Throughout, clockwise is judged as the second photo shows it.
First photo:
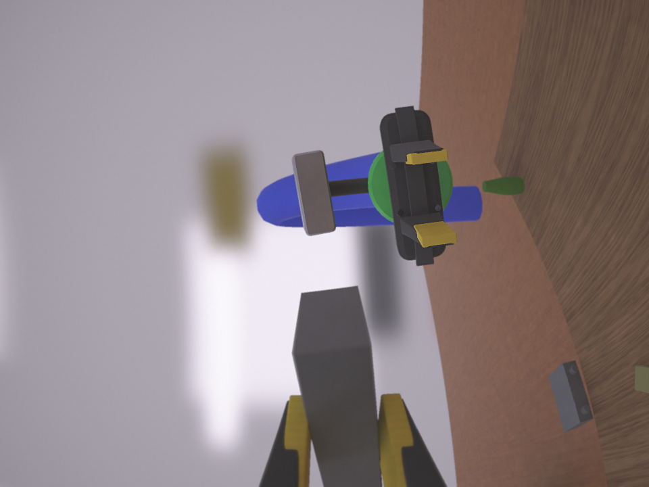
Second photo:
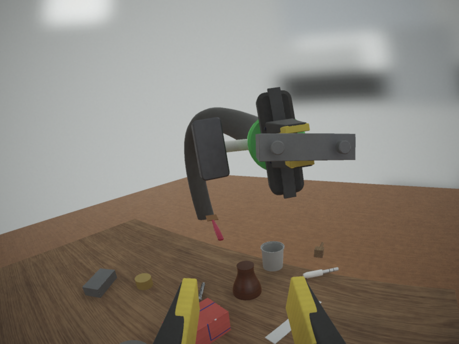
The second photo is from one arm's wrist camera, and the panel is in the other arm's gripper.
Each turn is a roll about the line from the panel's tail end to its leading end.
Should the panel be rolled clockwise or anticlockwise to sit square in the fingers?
anticlockwise
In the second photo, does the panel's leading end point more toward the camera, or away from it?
toward
